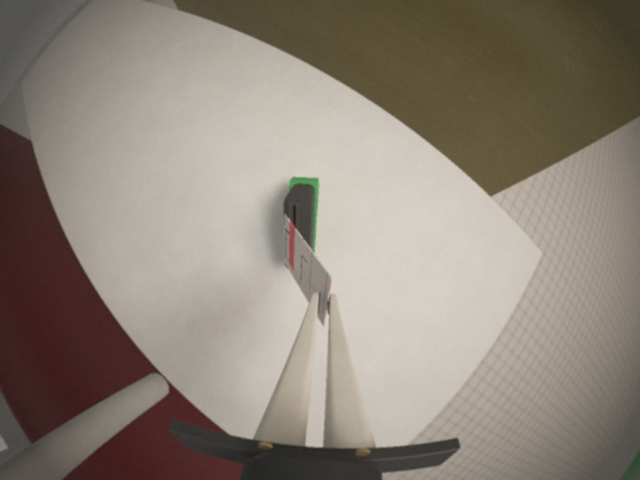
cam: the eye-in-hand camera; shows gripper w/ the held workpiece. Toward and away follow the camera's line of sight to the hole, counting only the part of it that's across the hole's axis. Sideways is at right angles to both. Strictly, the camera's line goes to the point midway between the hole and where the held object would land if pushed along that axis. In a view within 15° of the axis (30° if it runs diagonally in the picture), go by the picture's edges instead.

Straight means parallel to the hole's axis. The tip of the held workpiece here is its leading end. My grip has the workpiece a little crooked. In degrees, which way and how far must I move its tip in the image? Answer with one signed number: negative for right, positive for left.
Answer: -32°

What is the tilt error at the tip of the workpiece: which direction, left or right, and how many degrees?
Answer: Left, 32°

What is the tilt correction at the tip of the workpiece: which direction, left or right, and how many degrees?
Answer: Right, 32°

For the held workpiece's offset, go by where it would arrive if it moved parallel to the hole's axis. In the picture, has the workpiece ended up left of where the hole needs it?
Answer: Yes

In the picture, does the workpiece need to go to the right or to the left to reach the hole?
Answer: It needs to go to the right.

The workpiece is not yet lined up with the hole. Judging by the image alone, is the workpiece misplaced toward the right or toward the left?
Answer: Toward the left
